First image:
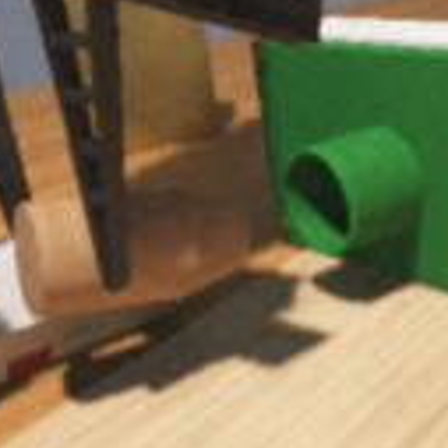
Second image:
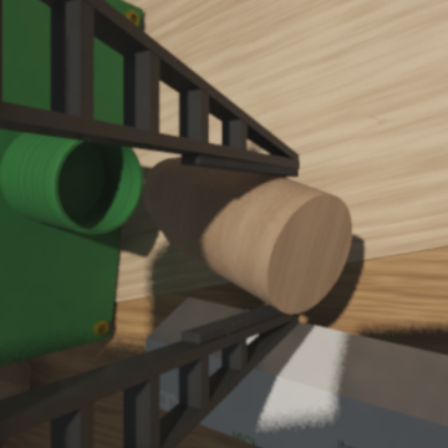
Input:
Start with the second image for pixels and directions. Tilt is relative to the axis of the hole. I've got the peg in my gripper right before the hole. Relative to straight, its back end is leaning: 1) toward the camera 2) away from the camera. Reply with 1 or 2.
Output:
1
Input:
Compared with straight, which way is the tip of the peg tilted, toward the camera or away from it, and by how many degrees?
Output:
Away from the camera, 8.0°
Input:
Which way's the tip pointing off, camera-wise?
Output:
Away from the camera.
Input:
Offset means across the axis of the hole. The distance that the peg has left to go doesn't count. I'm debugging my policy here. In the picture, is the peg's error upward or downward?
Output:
Upward
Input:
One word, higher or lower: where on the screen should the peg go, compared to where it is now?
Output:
lower
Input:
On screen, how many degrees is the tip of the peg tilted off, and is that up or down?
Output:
10.0°, up
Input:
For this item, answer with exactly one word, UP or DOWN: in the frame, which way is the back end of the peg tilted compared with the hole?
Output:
DOWN
